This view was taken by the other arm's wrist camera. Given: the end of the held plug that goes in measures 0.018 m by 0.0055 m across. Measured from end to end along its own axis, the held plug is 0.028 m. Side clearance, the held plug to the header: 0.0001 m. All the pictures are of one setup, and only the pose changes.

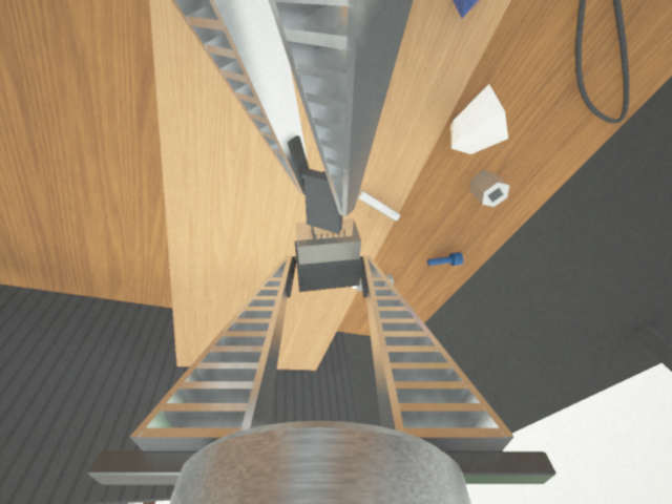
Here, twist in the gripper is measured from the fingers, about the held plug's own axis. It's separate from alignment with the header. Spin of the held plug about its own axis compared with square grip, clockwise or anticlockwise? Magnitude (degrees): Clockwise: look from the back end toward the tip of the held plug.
Anticlockwise, 18°
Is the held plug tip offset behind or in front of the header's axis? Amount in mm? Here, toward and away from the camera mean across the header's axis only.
In front, 0.3 mm
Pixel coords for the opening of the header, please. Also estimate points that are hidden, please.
(327, 231)
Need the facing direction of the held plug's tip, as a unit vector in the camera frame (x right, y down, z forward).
[-0.03, 0.70, 0.72]

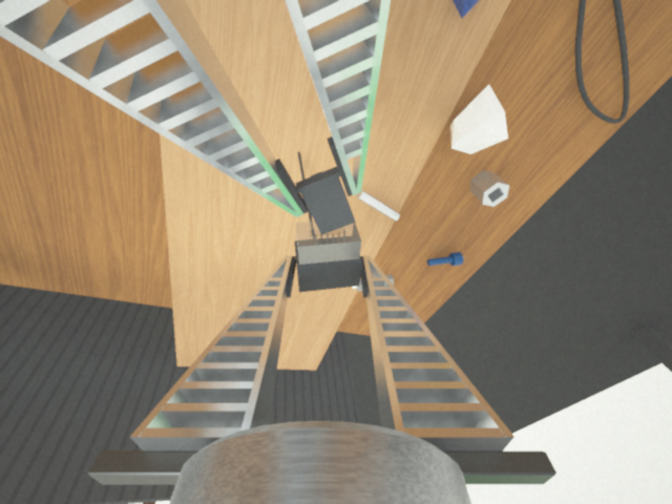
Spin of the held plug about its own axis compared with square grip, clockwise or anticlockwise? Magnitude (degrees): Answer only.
0°
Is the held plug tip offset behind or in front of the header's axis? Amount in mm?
In front, 2.2 mm
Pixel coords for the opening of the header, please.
(327, 231)
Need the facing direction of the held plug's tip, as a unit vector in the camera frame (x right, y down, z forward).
[0.33, 0.66, 0.68]

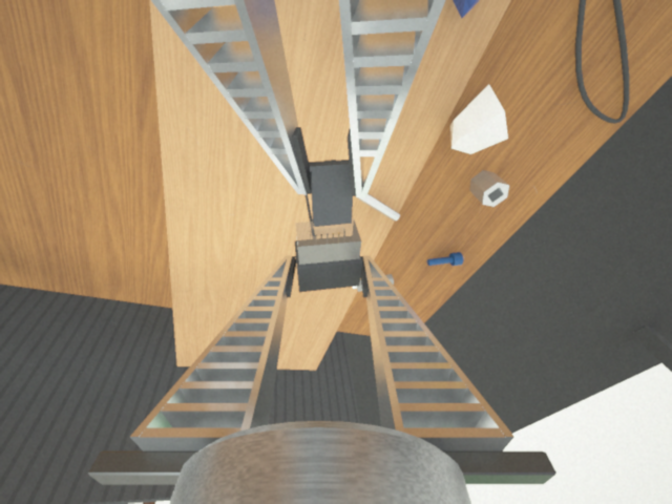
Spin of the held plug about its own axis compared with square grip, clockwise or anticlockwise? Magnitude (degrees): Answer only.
Anticlockwise, 23°
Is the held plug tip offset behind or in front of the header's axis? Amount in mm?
In front, 6.8 mm
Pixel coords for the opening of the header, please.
(327, 231)
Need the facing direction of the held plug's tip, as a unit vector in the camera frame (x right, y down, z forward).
[0.00, 0.81, 0.59]

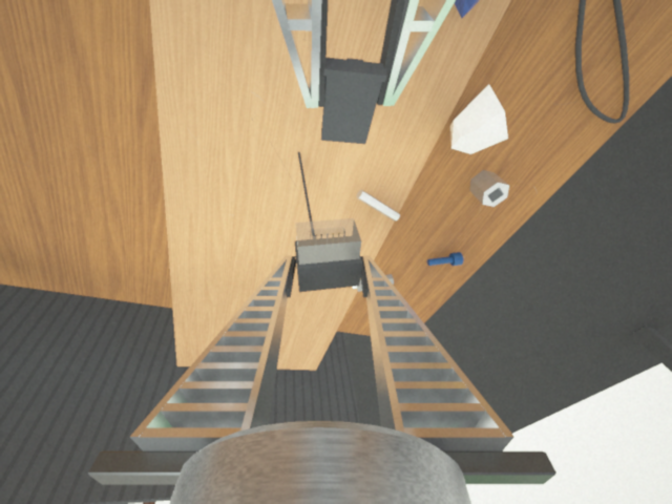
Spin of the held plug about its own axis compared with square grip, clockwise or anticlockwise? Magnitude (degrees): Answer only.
Clockwise, 8°
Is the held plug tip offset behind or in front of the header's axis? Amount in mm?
Behind, 0.6 mm
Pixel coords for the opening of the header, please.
(327, 231)
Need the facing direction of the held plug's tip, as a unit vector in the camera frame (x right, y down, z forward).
[-0.10, 0.41, 0.91]

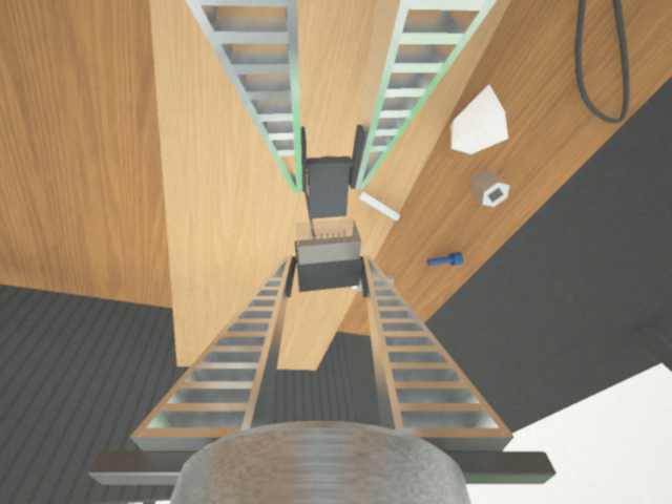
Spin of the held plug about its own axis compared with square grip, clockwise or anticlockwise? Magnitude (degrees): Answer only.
0°
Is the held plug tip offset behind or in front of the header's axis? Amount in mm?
0.0 mm
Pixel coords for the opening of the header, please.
(327, 231)
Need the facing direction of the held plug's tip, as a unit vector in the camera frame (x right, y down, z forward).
[-0.02, 0.71, 0.70]

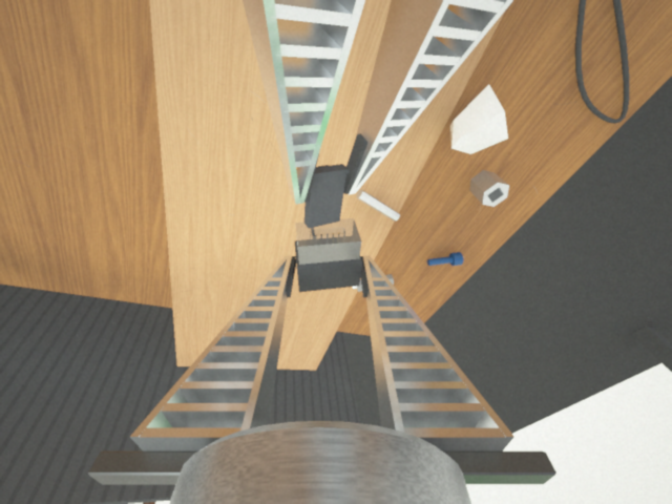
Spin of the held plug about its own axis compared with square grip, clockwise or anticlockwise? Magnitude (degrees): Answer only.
0°
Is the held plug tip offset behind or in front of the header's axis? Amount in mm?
Behind, 0.5 mm
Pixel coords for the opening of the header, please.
(327, 231)
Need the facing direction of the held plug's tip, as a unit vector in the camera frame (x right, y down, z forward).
[-0.10, 0.75, 0.65]

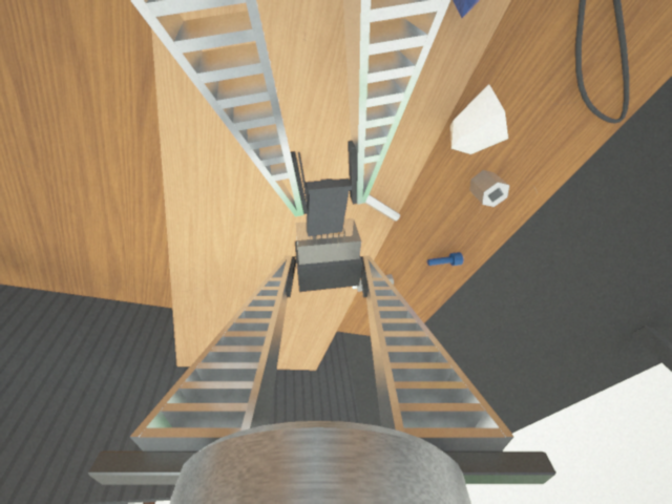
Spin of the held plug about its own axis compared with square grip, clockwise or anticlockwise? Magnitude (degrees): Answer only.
Anticlockwise, 4°
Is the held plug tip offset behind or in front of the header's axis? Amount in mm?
In front, 2.3 mm
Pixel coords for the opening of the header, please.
(327, 231)
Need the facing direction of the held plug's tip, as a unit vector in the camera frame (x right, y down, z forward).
[-0.10, 0.65, 0.75]
